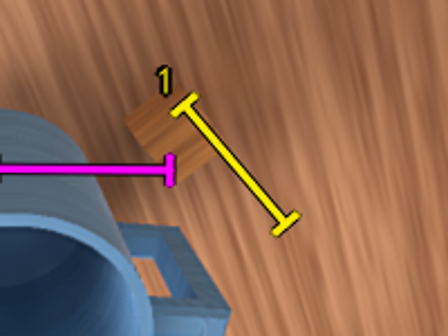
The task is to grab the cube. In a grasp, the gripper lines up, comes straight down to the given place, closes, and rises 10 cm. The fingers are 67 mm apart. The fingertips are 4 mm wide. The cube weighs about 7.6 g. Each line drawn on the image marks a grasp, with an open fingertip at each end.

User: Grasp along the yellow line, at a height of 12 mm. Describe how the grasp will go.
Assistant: A finger hits the cube on the way in.
